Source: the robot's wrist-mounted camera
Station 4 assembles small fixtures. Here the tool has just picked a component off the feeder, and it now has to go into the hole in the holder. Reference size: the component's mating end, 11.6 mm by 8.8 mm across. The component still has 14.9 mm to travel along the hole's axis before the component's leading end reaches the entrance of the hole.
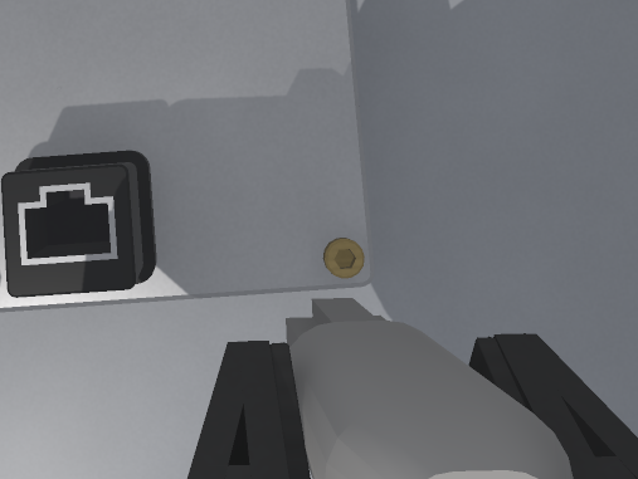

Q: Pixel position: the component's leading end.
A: (333, 343)
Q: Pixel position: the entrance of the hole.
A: (67, 230)
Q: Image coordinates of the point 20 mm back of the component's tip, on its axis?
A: (374, 395)
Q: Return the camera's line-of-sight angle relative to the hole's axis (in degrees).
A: 11
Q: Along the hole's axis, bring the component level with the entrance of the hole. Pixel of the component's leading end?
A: (313, 315)
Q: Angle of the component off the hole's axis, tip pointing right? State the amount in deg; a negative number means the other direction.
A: 0
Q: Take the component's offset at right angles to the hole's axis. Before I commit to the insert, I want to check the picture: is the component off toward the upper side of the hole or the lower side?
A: It's off toward the lower side in the picture.
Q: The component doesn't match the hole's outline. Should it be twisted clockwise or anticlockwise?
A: anticlockwise
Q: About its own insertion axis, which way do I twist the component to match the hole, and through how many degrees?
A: Counterclockwise, through 2 degrees.
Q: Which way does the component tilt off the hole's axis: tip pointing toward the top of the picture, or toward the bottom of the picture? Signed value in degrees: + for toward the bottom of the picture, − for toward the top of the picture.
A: 1
